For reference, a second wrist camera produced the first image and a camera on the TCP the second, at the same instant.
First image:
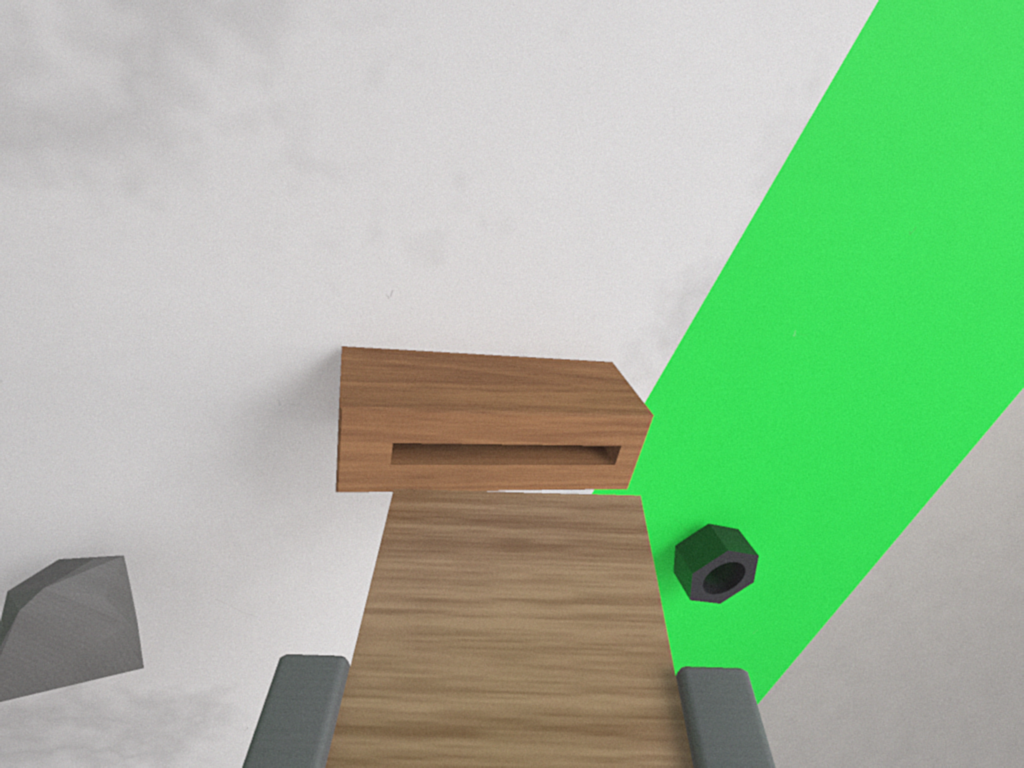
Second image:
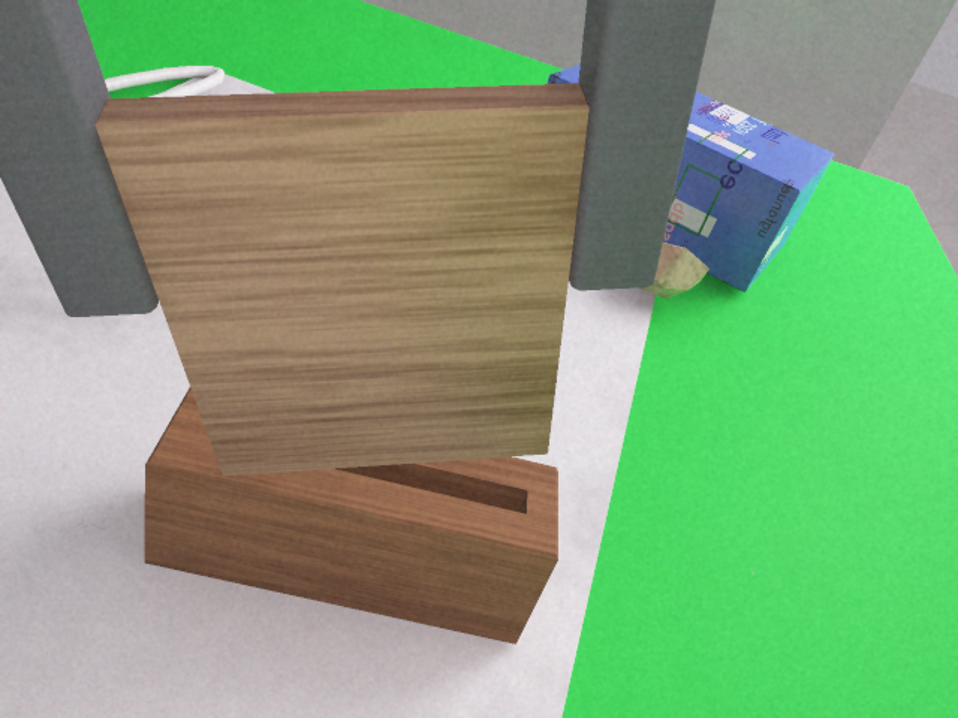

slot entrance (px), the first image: (511, 454)
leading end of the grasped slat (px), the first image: (516, 499)
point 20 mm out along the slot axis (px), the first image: (533, 513)
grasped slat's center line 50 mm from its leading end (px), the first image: (510, 741)
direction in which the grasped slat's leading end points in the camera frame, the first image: [0.03, -0.62, 0.79]
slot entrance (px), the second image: (383, 468)
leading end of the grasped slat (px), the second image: (387, 452)
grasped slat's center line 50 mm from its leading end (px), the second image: (361, 217)
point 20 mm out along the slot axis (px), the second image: (404, 388)
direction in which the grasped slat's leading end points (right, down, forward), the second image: [-0.01, 0.69, 0.72]
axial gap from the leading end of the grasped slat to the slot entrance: 1.0 cm
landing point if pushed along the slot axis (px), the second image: (377, 489)
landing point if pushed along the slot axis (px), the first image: (507, 472)
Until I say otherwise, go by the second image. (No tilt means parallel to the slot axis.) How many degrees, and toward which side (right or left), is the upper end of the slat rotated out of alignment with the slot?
13° to the left
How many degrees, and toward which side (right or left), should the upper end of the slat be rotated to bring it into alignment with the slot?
13° to the right
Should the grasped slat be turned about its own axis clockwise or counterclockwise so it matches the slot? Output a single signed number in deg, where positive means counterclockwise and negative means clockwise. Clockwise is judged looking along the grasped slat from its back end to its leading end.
-11
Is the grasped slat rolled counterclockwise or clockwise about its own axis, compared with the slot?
counterclockwise
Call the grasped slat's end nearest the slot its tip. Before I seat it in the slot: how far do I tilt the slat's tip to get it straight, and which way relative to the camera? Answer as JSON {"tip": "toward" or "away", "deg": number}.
{"tip": "toward", "deg": 10}
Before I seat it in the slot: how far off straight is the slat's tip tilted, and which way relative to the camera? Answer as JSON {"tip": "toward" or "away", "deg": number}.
{"tip": "away", "deg": 10}
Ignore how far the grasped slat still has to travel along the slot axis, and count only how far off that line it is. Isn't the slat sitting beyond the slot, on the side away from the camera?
No
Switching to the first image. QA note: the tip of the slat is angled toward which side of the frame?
Right
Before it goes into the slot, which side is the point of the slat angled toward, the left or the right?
It's angled toward the right.
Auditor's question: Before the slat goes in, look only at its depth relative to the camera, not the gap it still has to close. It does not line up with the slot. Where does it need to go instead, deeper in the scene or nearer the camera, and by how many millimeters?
Nearer the camera, 5 mm
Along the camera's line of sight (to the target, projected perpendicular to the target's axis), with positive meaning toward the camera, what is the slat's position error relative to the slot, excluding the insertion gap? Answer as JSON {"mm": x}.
{"mm": -5}
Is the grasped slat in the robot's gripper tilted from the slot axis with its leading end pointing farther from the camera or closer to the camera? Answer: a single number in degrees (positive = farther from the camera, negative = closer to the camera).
-3
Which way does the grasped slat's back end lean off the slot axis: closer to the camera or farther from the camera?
farther
